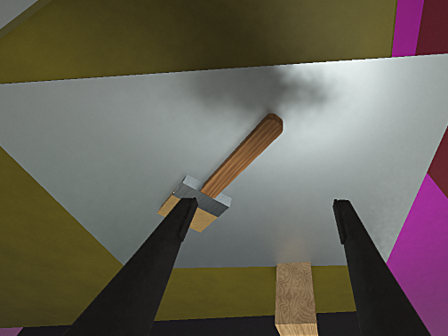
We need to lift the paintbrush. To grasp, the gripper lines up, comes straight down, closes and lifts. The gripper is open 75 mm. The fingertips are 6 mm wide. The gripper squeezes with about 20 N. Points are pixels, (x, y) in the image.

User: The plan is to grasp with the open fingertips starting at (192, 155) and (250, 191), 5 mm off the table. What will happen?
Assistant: It's held firmly, and lifts cleanly.
